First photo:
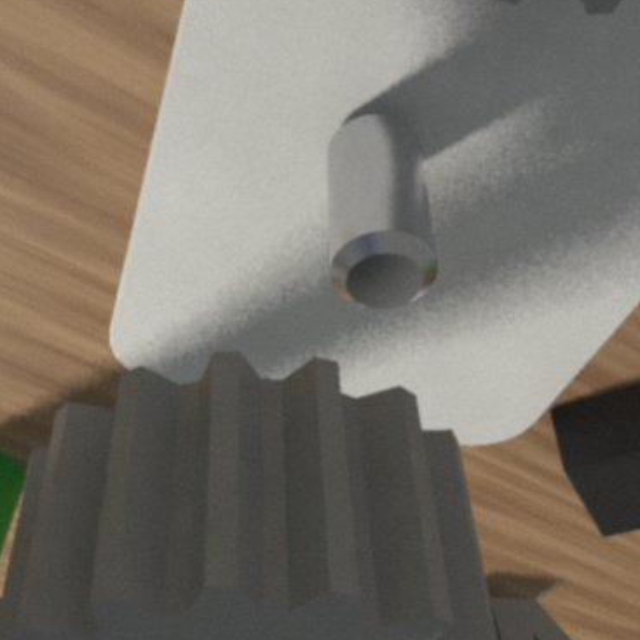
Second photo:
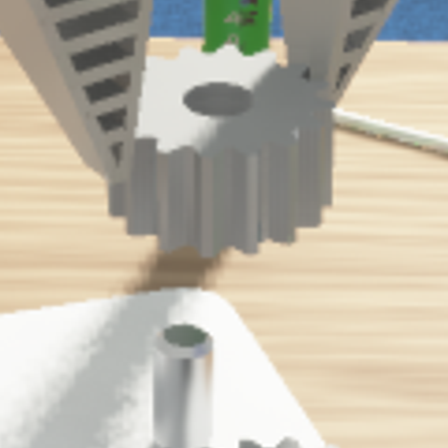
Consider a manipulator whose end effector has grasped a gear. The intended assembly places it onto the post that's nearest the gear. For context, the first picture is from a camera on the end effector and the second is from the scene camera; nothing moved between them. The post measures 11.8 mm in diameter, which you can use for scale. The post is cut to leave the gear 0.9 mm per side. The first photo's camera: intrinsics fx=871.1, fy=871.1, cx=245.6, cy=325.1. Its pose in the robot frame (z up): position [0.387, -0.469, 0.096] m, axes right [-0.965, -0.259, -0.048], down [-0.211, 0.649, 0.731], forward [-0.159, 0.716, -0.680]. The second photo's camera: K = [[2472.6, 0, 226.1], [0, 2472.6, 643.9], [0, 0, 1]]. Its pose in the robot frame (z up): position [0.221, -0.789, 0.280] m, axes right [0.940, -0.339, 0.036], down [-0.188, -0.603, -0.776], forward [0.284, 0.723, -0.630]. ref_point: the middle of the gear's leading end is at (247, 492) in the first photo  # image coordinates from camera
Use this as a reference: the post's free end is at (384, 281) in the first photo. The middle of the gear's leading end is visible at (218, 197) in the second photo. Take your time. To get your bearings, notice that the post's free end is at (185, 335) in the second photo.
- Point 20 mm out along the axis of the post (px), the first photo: (397, 432)
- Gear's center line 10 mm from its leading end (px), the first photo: (246, 585)
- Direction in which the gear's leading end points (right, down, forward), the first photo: [0.00, -0.73, 0.68]
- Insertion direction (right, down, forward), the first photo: [0.05, -0.73, 0.68]
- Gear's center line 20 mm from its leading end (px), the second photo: (218, 103)
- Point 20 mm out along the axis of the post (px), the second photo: (187, 243)
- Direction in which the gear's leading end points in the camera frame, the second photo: [0.00, 0.76, 0.65]
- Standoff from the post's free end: 20.8 mm
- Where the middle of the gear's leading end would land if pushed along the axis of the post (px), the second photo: (215, 292)
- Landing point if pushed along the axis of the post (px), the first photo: (255, 339)
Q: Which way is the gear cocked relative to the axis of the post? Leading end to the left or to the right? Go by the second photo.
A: Right
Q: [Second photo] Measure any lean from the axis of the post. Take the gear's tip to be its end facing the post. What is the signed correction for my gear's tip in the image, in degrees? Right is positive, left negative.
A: -2°
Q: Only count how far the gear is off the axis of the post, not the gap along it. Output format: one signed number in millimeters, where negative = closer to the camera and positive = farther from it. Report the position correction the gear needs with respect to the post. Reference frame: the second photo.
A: -16.2
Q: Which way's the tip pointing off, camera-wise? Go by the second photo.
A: Away from the camera.
